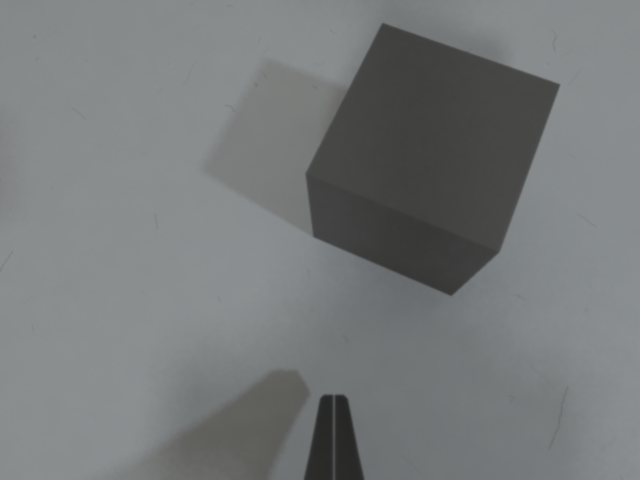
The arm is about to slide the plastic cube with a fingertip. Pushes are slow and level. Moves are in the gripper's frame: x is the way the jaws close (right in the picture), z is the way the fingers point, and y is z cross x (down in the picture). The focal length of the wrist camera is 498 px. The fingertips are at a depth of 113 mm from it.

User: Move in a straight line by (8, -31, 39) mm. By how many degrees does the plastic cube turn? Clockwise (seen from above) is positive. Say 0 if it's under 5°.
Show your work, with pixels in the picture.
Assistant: The push goes from (333, 401) to (366, 198).
In the picture, it goes mostly up.
The center of mass is at (419, 171). Projected to the push's height, it's at (415, 183).
The push's line passes left of the center of mass.
Pushing up, left of the center of mass, turns it clockwise.
Answer: 17
